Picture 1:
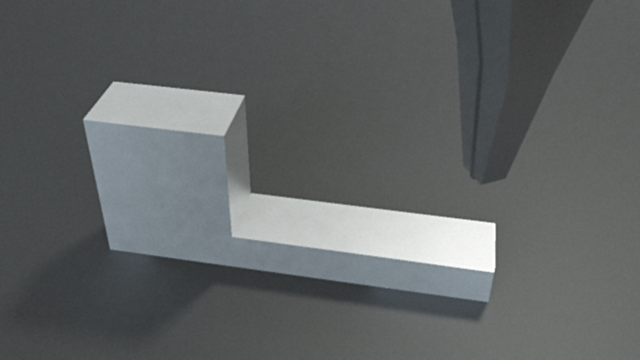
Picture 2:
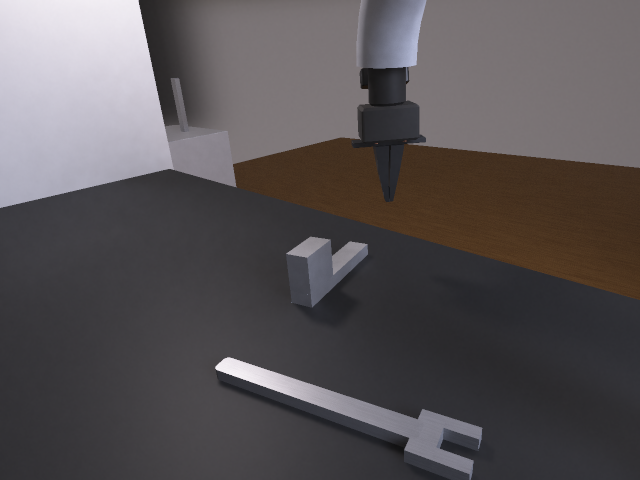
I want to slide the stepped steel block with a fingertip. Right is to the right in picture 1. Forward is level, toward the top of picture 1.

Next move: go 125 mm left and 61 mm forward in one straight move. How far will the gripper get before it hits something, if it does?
All the way
